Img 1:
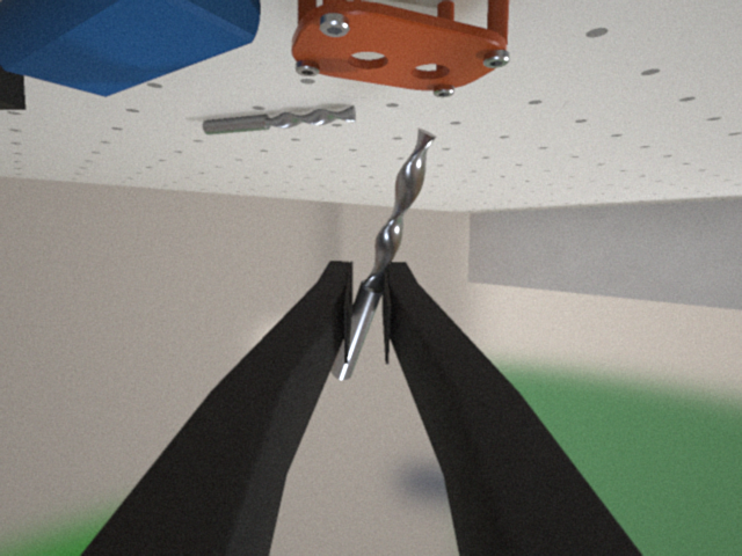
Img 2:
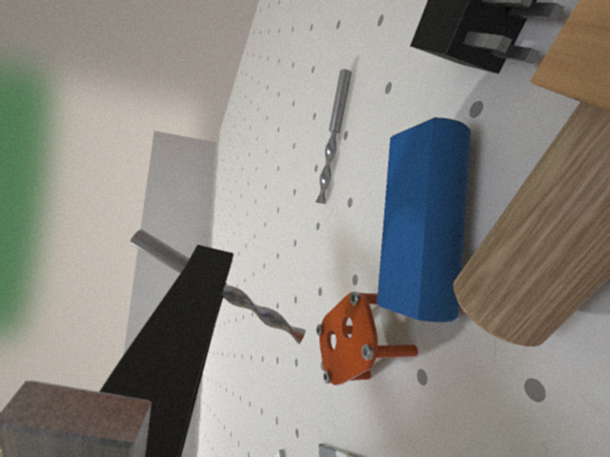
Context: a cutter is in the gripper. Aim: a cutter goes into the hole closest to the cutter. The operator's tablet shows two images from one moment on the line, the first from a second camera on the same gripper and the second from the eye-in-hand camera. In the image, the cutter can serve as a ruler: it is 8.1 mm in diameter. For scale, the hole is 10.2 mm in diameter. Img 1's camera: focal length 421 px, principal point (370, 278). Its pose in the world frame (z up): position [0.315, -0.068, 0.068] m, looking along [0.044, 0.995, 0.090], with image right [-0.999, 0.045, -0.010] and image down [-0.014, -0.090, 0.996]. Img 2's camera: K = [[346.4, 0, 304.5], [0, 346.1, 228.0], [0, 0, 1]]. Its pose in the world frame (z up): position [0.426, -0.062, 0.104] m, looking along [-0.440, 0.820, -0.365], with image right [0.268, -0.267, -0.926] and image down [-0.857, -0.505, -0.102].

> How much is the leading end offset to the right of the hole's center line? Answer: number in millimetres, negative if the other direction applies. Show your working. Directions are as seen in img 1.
Leading end at (427, 132), hole at (430, 72)
Gap along the axis ≈ 15.2 mm
Pushed straight in, it lands at (428, 75)
Its miss has a component of 2.0 px left
Scale that way ≈ 3.77 px/mm
Offset = 2.0 / 3.77 = 0.5 mm
Final answer: -0.5

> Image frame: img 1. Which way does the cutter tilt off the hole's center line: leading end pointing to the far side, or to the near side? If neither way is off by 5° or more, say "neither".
Near side

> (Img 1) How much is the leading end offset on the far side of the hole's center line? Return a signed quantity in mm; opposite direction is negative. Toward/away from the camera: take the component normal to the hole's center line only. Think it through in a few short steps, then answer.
Img 1: leading end at (427, 132), hole at (430, 72)
Img 2: leading end at (302, 337), hole at (331, 340)
Let g be the gap along the axis, d the offset away from img 1's camera, and s the offset to the right in img 1
s ≈ -0.5 mm
In img 1 it looks 14.8 mm out along the axis: 0.94 g + 0.35 d = 14.8
In img 2 it looks -1.6 mm across the axis (down is positive): -0.68 d + 0.73 s = -1.6
Solving: g = 15.1 mm, d = 1.8 mm
Final answer: 1.8

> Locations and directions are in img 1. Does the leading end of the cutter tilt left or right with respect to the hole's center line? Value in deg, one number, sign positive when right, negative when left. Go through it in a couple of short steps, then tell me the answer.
Leading end at (427, 132)
50 mm back along its center line: (373, 282)
If it were straight, that would be at (423, 313)
The difference has a component of 54.0 px left
At about 3.25 px/mm, that's 54.0 / 3.25 = 16.6 mm
Its back end leans asin(16.6 / 50) = 19° that way, so its leading end points right
Final answer: 19
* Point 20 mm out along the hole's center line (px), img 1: (428, 149)
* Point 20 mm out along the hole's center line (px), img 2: (294, 340)
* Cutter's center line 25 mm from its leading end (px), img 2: (259, 310)
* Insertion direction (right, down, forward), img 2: [0.93, 0.10, 0.36]
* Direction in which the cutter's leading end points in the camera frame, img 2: [0.83, 0.54, 0.13]
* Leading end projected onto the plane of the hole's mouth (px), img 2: (330, 336)
